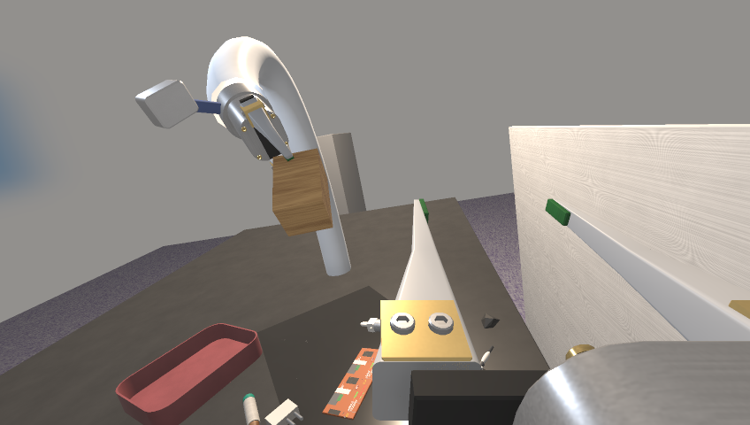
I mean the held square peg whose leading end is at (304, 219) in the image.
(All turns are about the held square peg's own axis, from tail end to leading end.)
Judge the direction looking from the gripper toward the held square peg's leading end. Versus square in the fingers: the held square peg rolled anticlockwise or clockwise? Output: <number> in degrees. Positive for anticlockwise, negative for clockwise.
5

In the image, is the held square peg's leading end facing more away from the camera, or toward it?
Toward

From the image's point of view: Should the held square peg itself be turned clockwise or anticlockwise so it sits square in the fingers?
Anticlockwise

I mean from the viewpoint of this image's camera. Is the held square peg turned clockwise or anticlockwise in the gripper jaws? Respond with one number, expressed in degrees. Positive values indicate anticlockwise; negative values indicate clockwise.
-5
